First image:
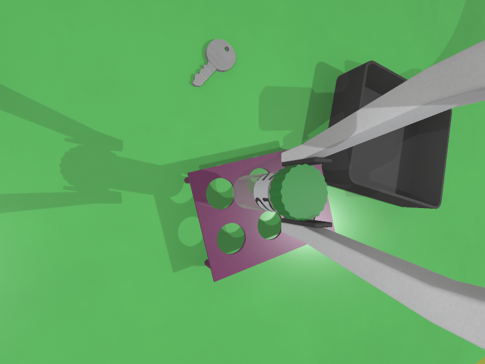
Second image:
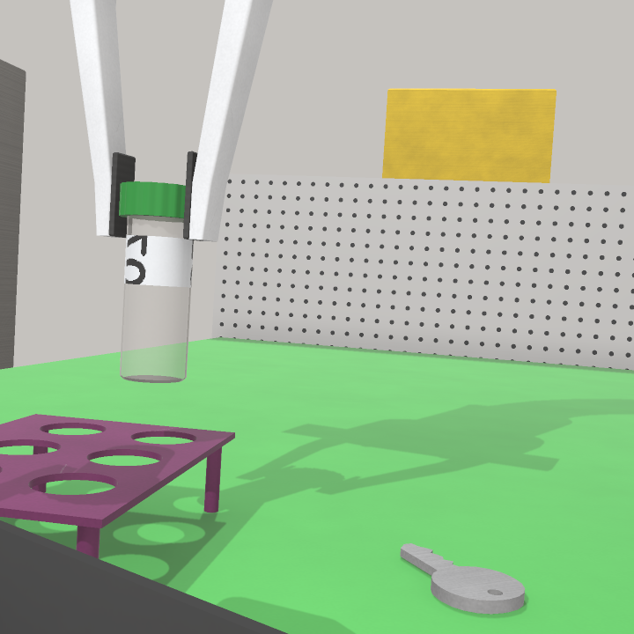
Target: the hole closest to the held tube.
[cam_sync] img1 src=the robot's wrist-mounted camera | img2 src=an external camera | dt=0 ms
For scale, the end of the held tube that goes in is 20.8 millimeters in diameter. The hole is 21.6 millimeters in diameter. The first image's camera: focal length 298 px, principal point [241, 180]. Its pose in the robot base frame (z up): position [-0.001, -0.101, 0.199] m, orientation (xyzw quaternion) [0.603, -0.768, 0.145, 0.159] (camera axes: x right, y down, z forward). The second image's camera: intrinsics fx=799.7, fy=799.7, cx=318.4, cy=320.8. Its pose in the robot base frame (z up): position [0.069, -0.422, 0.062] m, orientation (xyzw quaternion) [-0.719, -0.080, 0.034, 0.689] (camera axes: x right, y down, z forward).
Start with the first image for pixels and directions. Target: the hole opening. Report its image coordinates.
[221, 193]

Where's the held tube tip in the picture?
[246, 192]

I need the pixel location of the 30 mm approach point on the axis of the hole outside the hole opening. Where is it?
[239, 194]

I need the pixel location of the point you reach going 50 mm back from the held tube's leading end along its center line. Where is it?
[291, 192]

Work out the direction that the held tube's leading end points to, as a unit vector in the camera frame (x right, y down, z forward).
[-0.42, 0.03, 0.91]

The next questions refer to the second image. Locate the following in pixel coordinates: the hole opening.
[164, 437]

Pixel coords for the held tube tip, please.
[153, 379]

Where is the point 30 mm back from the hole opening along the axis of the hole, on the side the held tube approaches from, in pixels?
[168, 346]

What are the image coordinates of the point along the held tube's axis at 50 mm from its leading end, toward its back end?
[161, 221]

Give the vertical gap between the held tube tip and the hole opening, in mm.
20.3 mm

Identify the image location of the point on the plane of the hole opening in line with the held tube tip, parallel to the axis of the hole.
[149, 442]

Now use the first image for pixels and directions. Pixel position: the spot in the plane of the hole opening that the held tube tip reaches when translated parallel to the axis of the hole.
[234, 191]

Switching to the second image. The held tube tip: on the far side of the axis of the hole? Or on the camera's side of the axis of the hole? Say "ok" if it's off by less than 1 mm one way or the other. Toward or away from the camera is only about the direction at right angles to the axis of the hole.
Camera's side

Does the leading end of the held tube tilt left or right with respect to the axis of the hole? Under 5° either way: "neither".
neither
